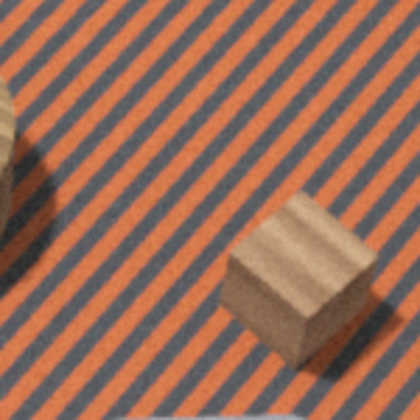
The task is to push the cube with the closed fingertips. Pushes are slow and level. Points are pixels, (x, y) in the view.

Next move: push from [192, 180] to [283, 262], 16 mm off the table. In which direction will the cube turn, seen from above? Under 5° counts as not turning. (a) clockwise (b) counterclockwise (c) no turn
c
